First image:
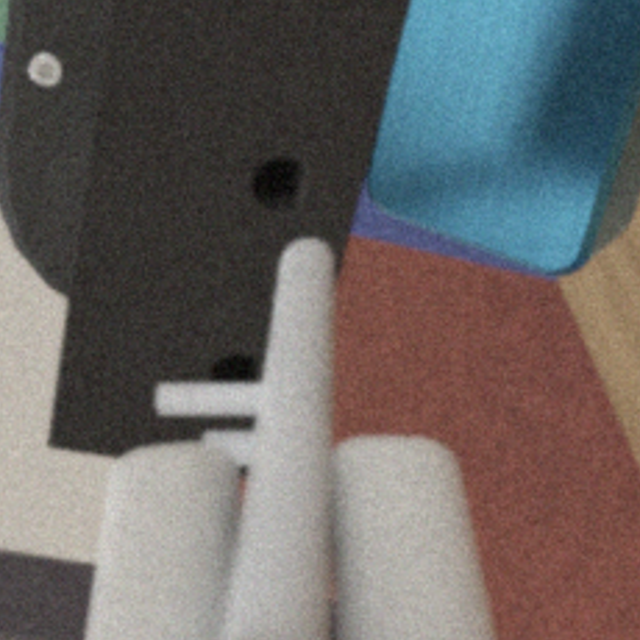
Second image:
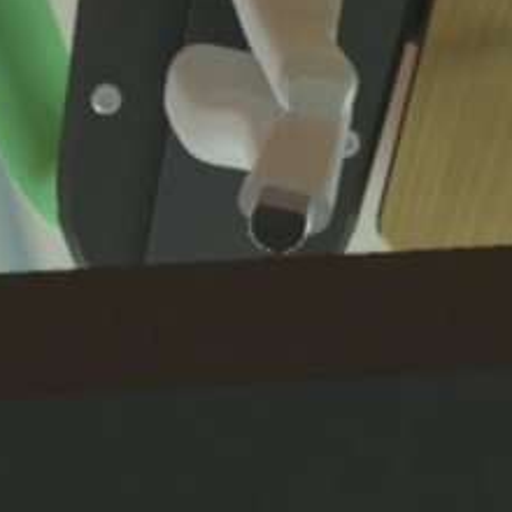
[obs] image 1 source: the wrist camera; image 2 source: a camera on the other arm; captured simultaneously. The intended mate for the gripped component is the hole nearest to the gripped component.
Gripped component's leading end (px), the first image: (310, 269)
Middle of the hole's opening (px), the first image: (282, 187)
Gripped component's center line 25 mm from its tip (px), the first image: (301, 386)
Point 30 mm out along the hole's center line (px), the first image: (291, 360)
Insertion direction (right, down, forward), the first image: [-0.02, -0.54, 0.84]
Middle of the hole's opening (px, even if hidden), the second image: (260, 364)
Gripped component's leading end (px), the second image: (278, 224)
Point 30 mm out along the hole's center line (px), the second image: (228, 204)
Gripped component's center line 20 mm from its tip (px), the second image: (297, 170)
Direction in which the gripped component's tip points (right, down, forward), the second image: [-0.13, 0.45, -0.88]
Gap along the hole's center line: 22 mm
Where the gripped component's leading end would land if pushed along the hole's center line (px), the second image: (314, 346)
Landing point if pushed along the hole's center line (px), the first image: (301, 154)

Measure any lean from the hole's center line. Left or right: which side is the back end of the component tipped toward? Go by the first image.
Left

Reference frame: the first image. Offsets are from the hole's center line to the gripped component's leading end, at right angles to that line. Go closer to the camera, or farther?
Farther.

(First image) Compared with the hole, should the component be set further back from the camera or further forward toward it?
Further back

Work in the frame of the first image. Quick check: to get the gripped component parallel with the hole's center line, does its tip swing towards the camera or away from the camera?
Towards

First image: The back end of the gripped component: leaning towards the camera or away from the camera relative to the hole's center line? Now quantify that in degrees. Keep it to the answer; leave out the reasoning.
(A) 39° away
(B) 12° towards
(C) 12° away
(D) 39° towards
B

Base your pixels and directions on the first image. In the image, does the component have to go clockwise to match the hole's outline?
Yes.

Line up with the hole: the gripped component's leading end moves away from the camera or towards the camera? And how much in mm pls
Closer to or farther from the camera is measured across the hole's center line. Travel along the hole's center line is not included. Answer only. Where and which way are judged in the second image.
0 mm

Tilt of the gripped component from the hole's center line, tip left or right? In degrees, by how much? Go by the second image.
10° left
